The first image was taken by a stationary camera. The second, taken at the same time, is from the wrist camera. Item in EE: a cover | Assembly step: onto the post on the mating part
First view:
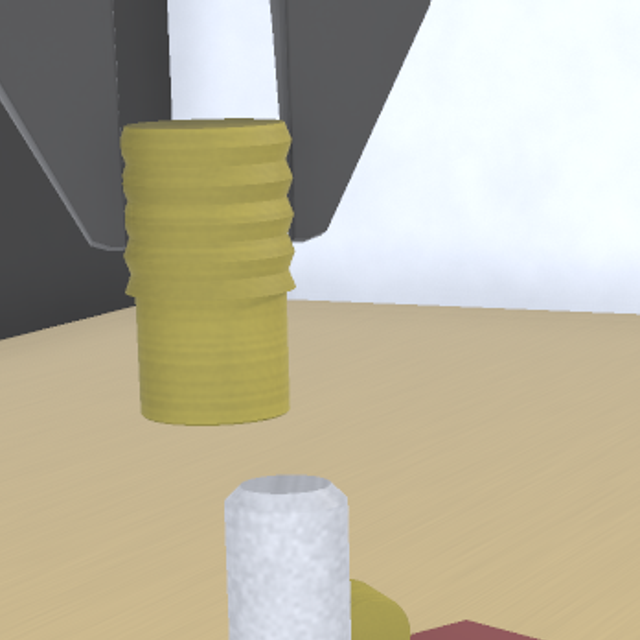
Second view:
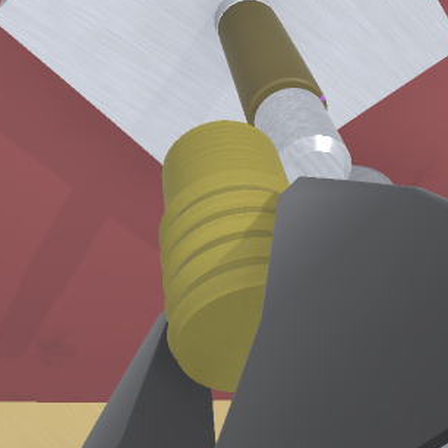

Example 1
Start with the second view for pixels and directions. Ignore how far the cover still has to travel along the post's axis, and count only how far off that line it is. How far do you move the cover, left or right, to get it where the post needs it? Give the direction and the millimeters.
14.9 mm right

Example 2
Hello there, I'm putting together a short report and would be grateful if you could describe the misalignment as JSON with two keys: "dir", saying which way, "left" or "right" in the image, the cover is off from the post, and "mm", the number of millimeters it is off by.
{"dir": "left", "mm": 14.9}

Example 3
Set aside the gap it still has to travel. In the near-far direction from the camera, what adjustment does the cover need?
Move it farther from the camera.

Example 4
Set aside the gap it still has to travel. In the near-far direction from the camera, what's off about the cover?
It's too near the camera.

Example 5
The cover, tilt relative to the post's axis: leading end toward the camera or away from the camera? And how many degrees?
0°
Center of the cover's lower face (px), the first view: x=215, y=412
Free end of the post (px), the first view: x=285, y=484
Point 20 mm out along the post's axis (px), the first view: x=280, y=320
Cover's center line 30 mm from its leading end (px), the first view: x=206, y=174
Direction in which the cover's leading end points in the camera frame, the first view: [0.03, 0.96, 0.27]
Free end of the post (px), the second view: x=314, y=176
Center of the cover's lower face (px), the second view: x=221, y=170
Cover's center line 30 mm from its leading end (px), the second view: x=251, y=305
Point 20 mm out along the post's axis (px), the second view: x=345, y=249
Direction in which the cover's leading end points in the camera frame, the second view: [-0.16, -0.73, 0.67]
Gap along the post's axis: 6.1 mm
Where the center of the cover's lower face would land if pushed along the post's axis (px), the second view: x=216, y=151
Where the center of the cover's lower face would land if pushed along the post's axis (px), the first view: x=217, y=458

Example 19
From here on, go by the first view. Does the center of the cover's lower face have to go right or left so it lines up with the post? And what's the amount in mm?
Right, 8.4 mm

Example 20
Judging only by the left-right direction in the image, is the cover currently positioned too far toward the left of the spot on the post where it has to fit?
Yes
